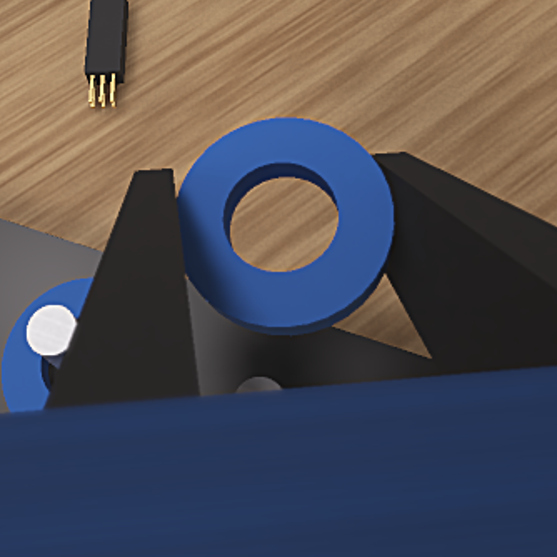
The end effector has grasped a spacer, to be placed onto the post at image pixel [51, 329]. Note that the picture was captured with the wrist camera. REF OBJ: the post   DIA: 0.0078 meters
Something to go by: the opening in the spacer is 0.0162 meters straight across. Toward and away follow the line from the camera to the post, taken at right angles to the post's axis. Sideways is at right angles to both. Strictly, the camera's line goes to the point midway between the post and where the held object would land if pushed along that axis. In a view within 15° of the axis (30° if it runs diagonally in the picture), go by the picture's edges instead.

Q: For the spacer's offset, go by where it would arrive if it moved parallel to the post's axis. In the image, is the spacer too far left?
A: No

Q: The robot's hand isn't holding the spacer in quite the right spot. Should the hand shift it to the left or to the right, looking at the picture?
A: It should shift it to the left.

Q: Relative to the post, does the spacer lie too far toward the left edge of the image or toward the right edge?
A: It lies too far toward the right edge.

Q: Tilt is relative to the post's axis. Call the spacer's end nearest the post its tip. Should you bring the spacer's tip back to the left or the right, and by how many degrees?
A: The left, 7°

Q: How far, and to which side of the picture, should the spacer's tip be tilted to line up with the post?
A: 7° to the left

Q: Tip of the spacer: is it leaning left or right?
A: Right.
